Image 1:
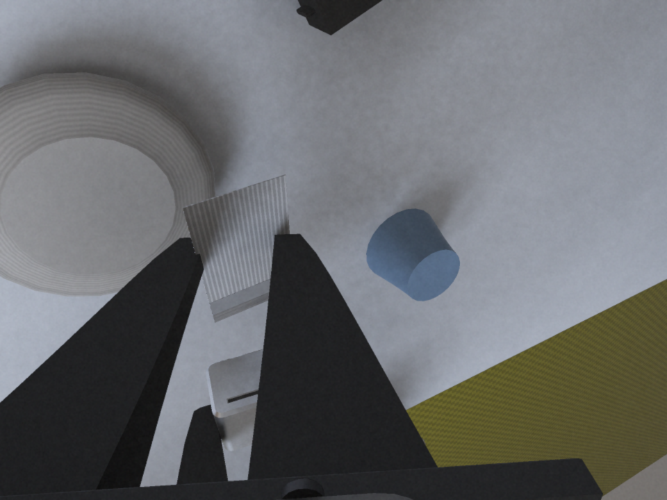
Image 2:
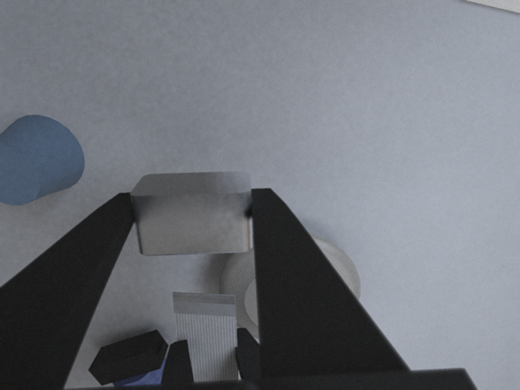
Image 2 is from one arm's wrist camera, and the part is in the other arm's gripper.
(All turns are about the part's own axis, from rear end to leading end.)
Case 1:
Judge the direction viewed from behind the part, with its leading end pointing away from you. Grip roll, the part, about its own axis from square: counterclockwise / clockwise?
counterclockwise
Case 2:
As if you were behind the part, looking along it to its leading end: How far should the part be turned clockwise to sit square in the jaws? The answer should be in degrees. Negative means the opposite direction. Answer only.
+26
